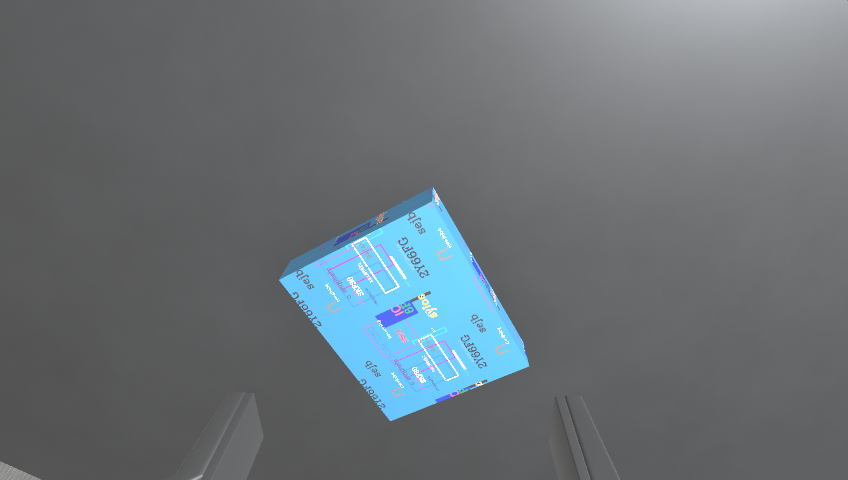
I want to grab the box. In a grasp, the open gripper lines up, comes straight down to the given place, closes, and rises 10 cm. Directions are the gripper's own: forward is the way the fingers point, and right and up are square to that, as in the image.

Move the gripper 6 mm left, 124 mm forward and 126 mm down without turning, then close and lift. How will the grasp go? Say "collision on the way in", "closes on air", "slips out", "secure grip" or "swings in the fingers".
slips out
